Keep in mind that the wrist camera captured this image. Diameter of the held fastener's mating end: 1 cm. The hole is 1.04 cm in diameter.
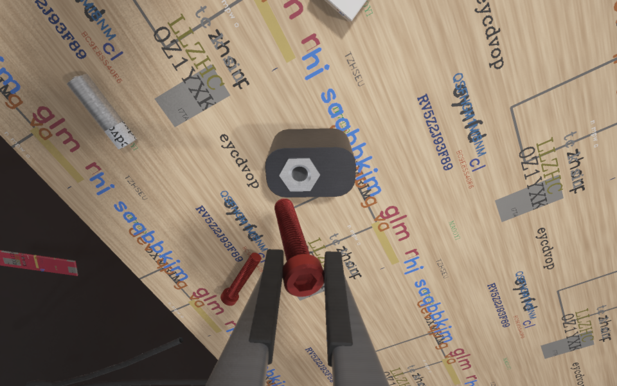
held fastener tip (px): (283, 206)
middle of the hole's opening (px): (299, 175)
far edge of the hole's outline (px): (298, 182)
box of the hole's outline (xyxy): [291, 167, 307, 182]
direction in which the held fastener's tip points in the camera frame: [-0.20, -0.45, 0.87]
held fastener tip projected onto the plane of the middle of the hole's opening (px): (288, 173)
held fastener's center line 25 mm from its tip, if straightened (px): (279, 233)
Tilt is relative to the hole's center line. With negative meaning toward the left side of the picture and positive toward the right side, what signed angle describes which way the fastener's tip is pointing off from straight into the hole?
-12°
